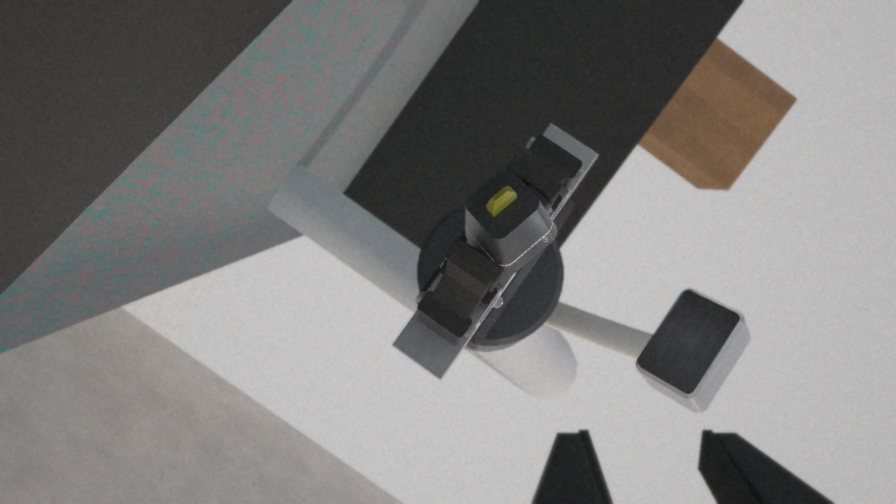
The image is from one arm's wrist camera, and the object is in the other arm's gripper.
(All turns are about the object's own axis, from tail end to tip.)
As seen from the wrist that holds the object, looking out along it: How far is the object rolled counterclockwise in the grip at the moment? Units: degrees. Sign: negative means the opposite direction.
15
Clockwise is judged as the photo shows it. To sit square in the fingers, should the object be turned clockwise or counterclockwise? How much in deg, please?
15° counterclockwise
